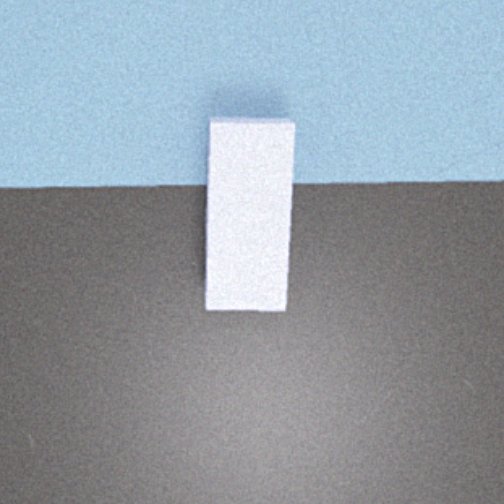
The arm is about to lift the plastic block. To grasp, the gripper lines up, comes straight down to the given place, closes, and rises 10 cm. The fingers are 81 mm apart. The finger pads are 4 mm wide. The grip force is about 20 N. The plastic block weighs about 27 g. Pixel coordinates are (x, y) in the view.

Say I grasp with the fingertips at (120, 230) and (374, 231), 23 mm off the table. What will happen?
The fingers miss it, and close on air.
